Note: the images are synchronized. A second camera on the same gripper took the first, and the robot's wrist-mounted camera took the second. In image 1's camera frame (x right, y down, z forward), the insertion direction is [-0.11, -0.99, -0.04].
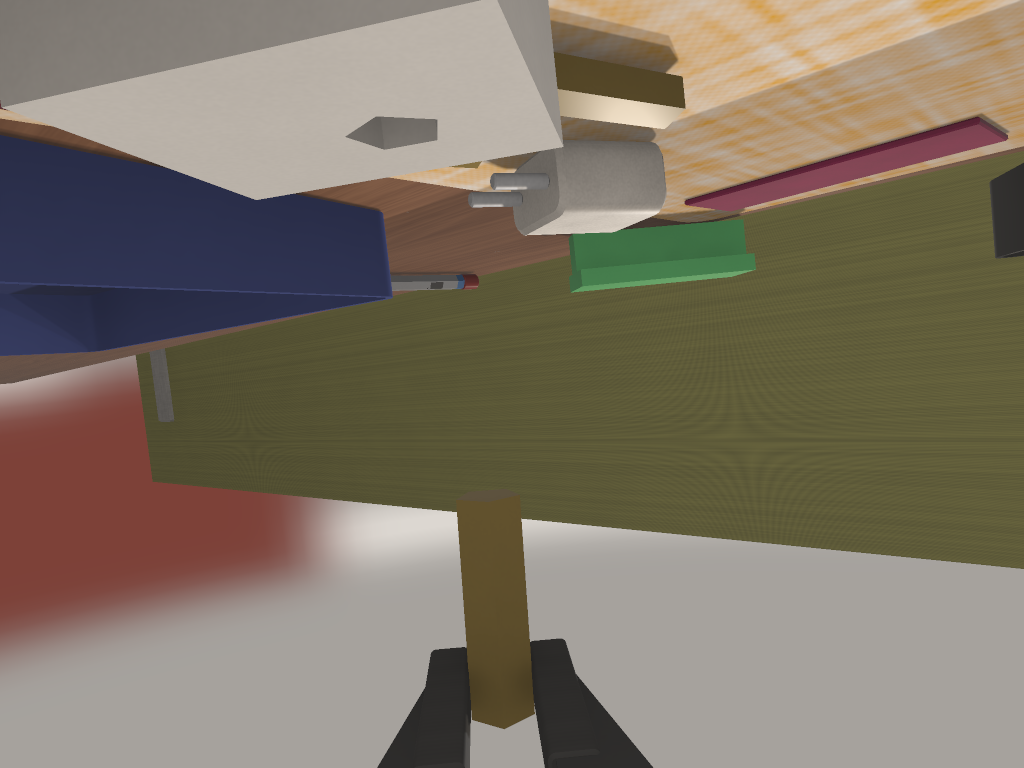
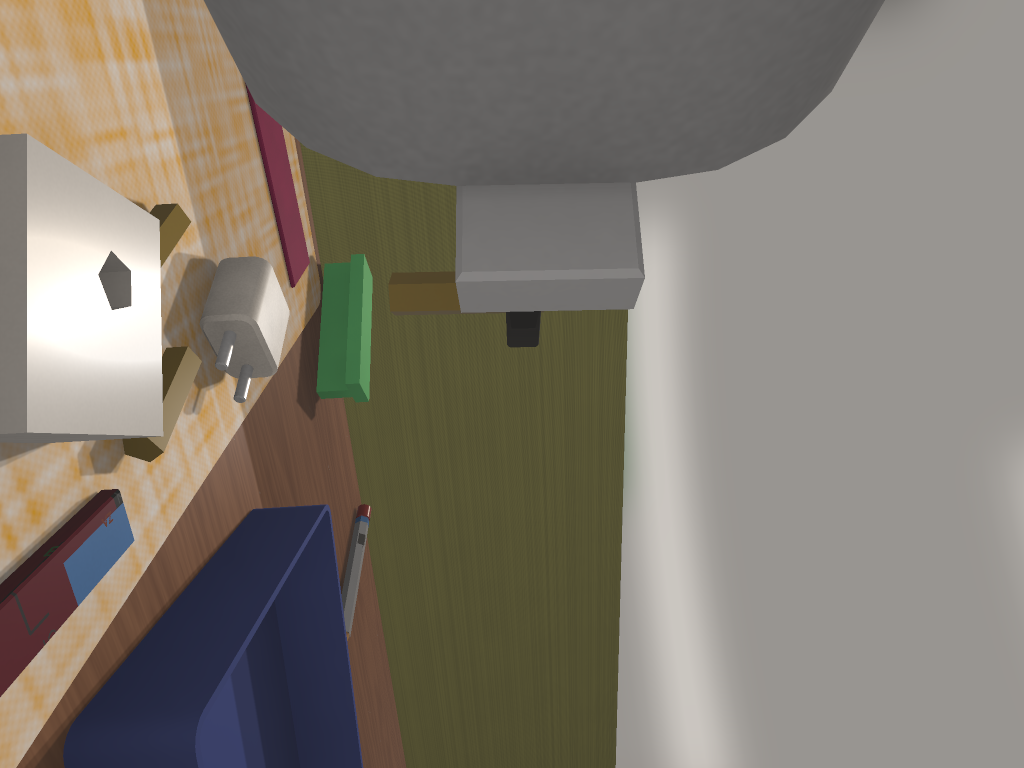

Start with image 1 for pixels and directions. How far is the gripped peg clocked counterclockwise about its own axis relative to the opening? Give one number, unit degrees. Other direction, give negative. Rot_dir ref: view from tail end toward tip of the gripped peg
-15
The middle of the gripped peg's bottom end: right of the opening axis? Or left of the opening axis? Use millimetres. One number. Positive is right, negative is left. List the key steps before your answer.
Tip at [487, 495], opening at [396, 133]
Gap along the axis ≈ 55.5 mm
Pushed straight in, it lands at [452, 179]
Its miss has a component of 49.7 px right
Scale that way ≈ 6.52 px/mm
Offset = 49.7 / 6.52 = 7.6 mm
So: 7.6
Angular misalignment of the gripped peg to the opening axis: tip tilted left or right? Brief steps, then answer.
Tip at [487, 495]
30 mm back along its center line: [499, 661]
If it were straight, that would be at [506, 660]
The difference has a component of 6.9 px left
At about 5.61 px/mm, that's 6.9 / 5.61 = 1.2 mm
Its tail end leans asin(1.2 / 30) = 2° that way, so its tip points right
So: Right
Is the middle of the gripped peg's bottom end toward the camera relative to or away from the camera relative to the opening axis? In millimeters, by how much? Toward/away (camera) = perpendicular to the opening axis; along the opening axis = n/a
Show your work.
Image 1: tip at [487, 495], opening at [396, 133]
Image 2: tip at [392, 295], opening at [117, 282]
Let g be the gap along the axis, d the offset away from image 1's camera, and s the offset to the right in image 1
s ≈ 7.6 mm
In image 1 it looks 60.5 mm out along the axis: 0.95 g + 0.32 d - 0.01 s = 60.5
In image 2 it looks 7.1 mm across the axis (down is positive): 0.54 d - 0.84 s = 7.1
Solving: g = 55.4 mm, d = 25.0 mm
So: Away, 25.0 mm
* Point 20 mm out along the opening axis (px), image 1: [413, 281]
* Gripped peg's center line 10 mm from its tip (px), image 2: [431, 294]
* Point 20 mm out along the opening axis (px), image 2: [209, 277]
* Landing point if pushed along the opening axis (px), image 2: [175, 307]
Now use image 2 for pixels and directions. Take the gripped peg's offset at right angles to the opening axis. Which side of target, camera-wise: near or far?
Far.
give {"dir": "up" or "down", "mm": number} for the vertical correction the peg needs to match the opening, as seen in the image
{"dir": "up", "mm": 6.5}
